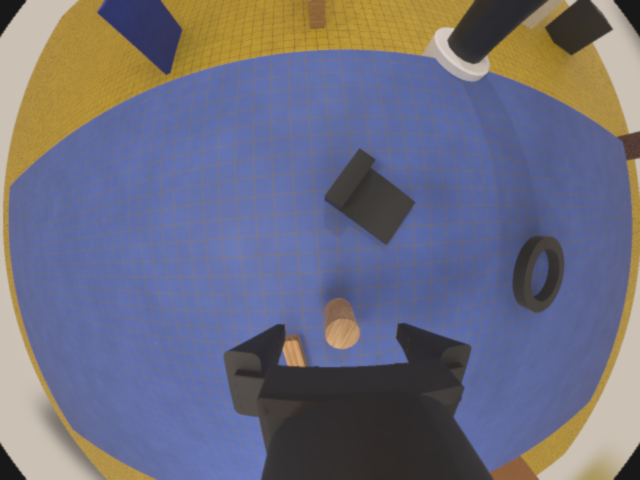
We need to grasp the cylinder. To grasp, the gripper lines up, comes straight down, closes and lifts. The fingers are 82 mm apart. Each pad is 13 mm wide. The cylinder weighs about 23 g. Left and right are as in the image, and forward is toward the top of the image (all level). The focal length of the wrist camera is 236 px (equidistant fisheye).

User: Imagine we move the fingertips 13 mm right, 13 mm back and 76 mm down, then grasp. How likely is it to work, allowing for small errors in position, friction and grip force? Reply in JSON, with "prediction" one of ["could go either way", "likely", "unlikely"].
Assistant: {"prediction": "likely"}
